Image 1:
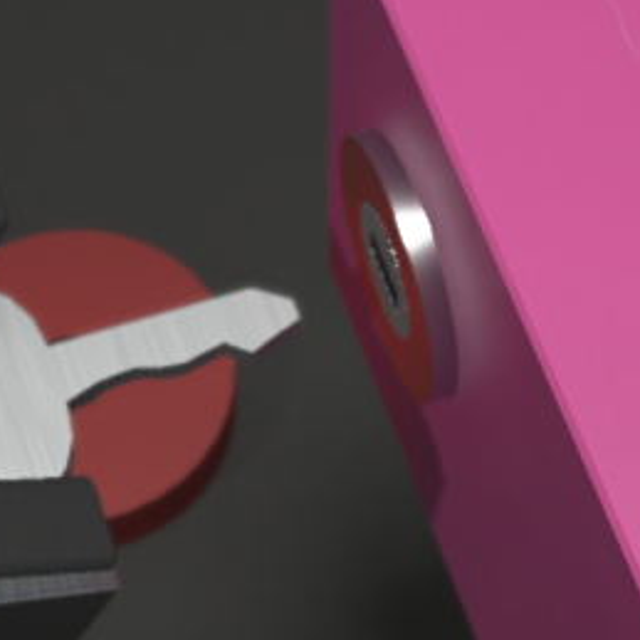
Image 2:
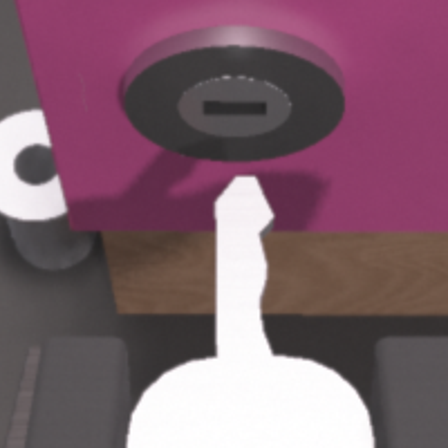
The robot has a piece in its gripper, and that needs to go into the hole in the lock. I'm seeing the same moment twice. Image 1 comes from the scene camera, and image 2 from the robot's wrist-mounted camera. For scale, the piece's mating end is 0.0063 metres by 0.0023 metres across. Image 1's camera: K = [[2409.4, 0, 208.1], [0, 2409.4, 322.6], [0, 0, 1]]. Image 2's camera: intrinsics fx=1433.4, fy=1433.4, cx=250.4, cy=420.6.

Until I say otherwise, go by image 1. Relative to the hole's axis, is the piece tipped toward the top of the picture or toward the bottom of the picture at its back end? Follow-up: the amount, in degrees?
0 degrees

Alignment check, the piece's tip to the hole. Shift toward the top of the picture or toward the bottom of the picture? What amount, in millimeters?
up, 1.5 mm

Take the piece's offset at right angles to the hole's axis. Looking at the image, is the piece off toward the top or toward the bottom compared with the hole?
It's off toward the bottom of the image.

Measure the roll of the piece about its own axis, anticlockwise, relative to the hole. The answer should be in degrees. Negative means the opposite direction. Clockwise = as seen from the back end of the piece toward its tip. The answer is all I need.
0

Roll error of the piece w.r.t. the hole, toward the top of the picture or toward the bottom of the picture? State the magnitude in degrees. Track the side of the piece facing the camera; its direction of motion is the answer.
0 degrees

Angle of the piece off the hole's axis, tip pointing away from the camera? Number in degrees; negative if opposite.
2
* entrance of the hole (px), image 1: (384, 270)
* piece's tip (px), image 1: (295, 315)
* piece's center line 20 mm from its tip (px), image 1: (73, 379)
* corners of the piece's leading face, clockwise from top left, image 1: (292, 299), (299, 317), (298, 331), (291, 313)
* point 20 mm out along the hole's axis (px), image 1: (164, 335)
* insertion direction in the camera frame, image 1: [0.95, -0.28, 0.11]
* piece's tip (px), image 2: (245, 182)
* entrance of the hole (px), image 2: (234, 108)
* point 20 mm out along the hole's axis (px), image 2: (234, 275)
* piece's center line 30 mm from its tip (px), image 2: (250, 442)
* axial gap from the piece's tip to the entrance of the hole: 8.6 mm
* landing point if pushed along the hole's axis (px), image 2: (245, 112)
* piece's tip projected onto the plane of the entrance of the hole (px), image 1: (389, 287)
